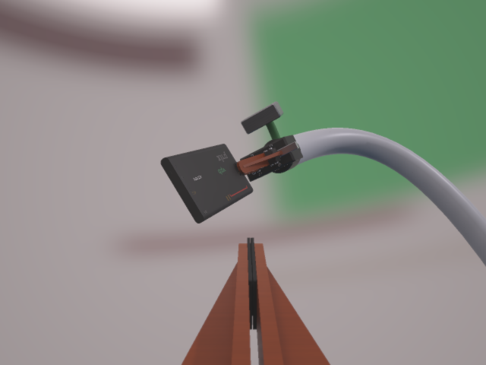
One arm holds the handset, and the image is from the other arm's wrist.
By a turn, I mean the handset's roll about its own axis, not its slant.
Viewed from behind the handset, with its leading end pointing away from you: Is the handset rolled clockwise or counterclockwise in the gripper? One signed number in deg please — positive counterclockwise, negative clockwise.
-7
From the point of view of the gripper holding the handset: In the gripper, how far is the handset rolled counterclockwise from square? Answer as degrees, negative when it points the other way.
-7
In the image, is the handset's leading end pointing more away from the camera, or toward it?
toward
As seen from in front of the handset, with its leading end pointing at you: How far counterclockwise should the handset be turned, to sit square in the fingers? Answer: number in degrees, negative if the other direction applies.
-7
